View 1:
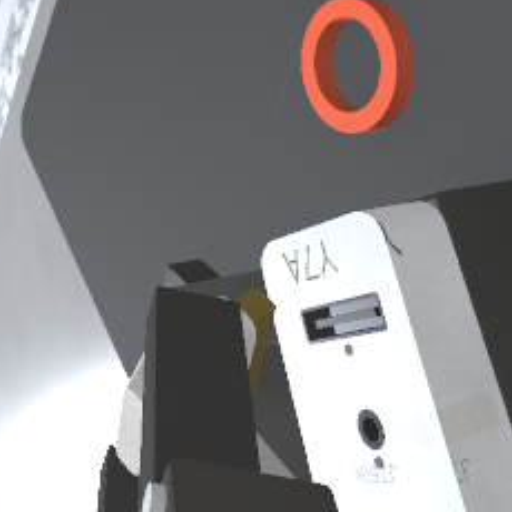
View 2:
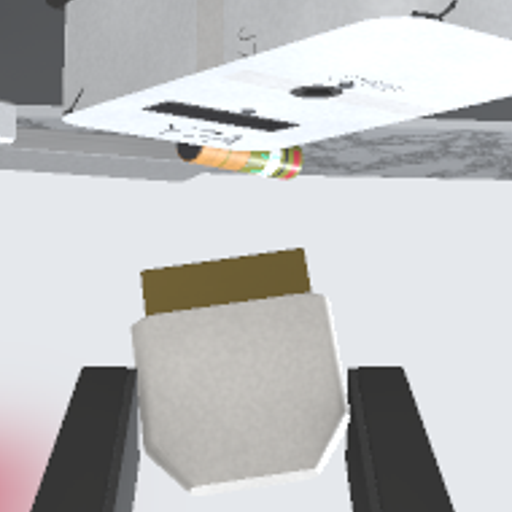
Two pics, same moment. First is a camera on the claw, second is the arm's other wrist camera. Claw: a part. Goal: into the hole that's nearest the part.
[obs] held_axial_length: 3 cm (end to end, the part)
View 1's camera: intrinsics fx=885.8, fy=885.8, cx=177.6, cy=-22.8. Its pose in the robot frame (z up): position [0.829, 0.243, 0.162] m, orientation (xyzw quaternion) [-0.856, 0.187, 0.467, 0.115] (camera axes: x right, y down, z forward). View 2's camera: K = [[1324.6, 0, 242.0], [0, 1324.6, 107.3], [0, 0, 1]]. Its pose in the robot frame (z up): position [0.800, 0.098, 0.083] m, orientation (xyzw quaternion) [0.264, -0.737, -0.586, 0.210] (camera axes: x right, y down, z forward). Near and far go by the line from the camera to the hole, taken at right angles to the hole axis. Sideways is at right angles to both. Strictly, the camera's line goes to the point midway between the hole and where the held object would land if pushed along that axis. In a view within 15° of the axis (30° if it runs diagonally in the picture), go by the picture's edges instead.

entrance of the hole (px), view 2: [223, 117]
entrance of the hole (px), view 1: [341, 319]

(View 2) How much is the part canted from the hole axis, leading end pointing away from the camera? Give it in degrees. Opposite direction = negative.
15.1

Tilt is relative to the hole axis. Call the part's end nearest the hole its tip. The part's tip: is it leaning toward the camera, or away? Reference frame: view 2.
away
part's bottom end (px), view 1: [255, 341]

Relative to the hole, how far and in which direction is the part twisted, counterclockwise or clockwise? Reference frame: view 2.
It's twisted 39.4° counterclockwise.
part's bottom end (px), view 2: [222, 265]
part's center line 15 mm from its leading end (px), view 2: [238, 371]

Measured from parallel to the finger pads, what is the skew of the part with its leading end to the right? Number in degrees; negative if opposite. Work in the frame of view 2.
-8.2
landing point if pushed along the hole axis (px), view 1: [341, 319]
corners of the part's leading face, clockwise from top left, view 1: [255, 286], [277, 304], [255, 393], [235, 374]
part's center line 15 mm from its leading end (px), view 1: [196, 384]

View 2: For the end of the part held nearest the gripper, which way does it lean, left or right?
right
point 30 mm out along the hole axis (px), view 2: [222, 333]
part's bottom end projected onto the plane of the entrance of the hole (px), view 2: [223, 117]
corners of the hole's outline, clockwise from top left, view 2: [145, 108], [169, 101], [296, 124], [271, 130]
